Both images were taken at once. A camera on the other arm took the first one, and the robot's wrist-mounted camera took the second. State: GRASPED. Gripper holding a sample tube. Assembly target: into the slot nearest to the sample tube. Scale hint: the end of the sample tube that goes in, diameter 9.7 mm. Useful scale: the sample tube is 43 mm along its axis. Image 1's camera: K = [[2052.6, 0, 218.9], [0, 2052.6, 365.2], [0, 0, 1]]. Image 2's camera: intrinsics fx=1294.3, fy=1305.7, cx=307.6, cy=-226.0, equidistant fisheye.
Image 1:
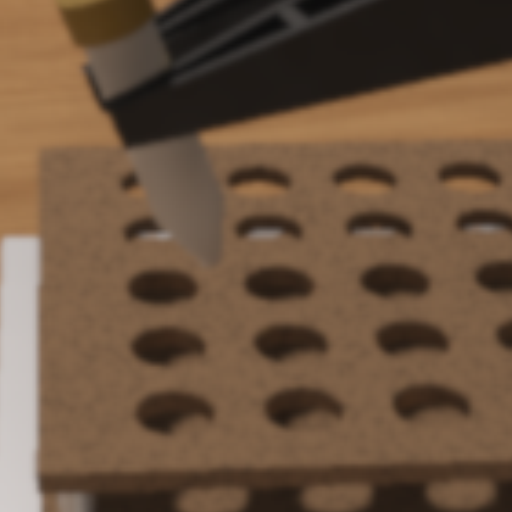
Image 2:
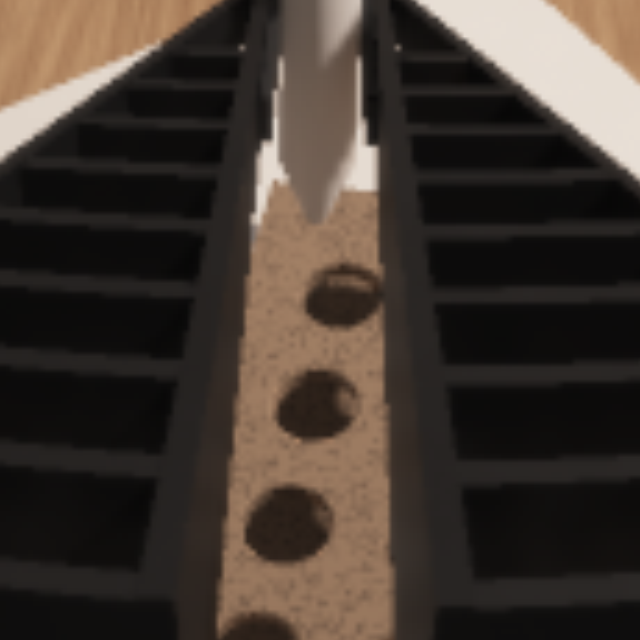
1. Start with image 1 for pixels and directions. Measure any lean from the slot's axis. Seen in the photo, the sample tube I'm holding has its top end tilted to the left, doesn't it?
Yes
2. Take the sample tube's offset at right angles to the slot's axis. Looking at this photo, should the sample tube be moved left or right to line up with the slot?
It should be moved left.
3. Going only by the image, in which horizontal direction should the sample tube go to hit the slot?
Leftward
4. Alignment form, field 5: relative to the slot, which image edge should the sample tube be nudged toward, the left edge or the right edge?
Left edge
